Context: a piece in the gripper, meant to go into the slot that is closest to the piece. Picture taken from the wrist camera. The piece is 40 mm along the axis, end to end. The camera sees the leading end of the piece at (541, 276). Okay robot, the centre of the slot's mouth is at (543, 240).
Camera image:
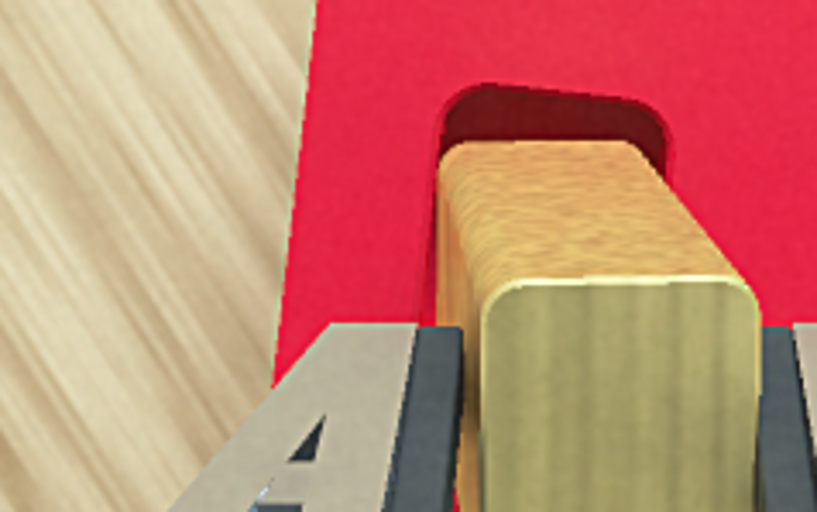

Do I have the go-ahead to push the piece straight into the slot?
Not yet. Swing the piece's rear end 5 degrees to the left, pivoting on its tip. Twist it 6 degrees clockwise, as seen from its rear end. Then guide it straight in.
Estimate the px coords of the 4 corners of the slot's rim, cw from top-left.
(445, 85), (673, 110), (640, 395), (412, 371)
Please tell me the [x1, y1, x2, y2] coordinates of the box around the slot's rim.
[412, 85, 673, 395]
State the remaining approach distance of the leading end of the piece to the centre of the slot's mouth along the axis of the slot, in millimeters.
Unclear from nearly end-on: roughly 4 to 22 mm. A look from the side would help.
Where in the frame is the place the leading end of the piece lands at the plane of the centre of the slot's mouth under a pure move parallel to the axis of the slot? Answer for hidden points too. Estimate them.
(541, 235)
